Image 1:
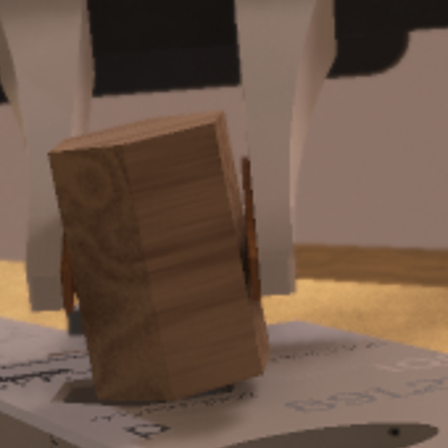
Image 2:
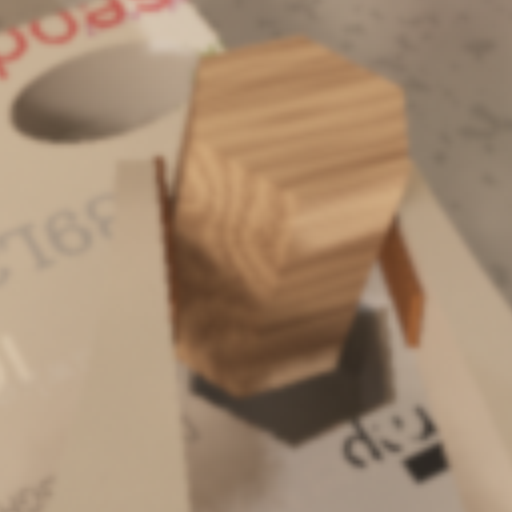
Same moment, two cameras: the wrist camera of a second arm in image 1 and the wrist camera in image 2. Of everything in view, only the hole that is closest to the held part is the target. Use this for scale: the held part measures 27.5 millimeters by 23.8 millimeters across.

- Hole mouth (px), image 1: (146, 386)
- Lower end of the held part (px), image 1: (185, 374)
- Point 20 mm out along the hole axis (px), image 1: (135, 250)
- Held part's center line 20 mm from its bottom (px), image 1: (158, 239)
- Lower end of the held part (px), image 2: (241, 312)
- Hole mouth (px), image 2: (289, 345)
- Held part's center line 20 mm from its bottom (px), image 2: (272, 208)
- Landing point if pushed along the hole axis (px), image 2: (240, 321)
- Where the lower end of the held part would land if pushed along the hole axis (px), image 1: (186, 388)

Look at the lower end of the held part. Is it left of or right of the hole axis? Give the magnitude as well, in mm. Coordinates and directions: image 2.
6.7 mm left

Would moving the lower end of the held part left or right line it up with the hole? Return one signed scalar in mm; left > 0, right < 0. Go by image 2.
-6.7

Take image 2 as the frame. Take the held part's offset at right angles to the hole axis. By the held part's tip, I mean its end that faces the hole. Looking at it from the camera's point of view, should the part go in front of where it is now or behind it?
front

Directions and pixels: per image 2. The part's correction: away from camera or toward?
Toward the camera.

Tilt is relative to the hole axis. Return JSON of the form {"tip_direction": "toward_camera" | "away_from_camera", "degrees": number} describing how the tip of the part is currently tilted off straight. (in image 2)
{"tip_direction": "toward_camera", "degrees": 5}

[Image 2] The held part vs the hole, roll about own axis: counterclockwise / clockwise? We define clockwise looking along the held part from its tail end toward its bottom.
Clockwise

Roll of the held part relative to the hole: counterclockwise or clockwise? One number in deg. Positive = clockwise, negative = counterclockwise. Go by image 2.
+3

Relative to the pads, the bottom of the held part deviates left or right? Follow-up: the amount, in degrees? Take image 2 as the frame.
6 deg left

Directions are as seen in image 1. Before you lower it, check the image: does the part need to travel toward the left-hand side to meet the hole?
Yes

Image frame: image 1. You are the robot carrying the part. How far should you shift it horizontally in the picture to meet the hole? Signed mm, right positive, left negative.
-5.8 mm
